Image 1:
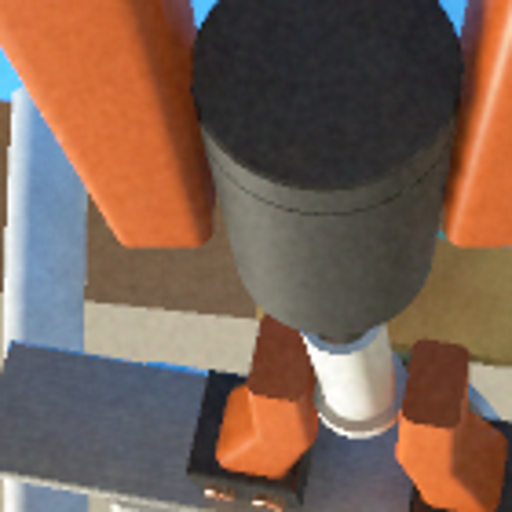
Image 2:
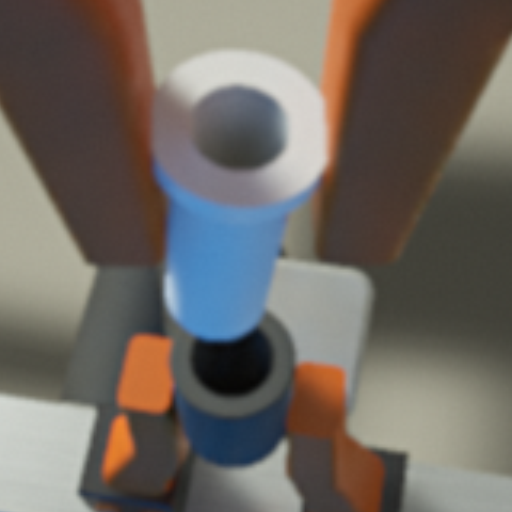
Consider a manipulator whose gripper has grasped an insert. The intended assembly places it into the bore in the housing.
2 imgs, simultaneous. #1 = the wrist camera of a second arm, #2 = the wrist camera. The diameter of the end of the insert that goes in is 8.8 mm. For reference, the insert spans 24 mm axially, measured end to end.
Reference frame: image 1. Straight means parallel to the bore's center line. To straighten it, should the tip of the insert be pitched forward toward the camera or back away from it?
The tip should be pitched forward toward the camera.

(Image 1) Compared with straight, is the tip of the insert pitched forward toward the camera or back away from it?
The tip is pitched back away from the camera.

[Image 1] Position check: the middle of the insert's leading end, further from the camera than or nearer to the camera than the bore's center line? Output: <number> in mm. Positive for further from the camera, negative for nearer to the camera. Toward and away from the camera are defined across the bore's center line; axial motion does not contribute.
5.2

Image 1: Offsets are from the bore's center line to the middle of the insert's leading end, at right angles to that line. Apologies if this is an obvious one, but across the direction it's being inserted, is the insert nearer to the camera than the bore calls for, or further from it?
further

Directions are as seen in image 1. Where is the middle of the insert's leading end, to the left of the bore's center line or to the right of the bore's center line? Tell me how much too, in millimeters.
0.4 mm right

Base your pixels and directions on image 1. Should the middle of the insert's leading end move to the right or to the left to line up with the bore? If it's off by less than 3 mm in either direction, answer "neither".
neither

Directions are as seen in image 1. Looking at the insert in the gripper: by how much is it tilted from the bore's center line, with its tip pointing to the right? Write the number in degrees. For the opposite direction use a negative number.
-5

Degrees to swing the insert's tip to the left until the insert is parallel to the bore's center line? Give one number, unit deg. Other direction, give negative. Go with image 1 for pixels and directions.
-5
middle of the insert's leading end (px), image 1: [341, 315]
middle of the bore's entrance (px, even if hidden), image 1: [334, 243]
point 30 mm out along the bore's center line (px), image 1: [339, 364]
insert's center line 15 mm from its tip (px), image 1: [354, 365]
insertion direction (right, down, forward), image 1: [-0.02, -0.30, -0.95]
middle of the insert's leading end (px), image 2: [217, 293]
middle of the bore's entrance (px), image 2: [232, 357]
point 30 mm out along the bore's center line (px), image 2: [226, 239]
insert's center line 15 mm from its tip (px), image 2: [229, 203]
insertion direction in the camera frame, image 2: [0.00, 0.32, 0.95]
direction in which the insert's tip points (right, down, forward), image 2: [-0.10, 0.35, 0.93]
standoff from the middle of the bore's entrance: 29.8 mm
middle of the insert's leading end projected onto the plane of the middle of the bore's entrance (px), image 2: [225, 399]
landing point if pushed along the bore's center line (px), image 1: [336, 180]
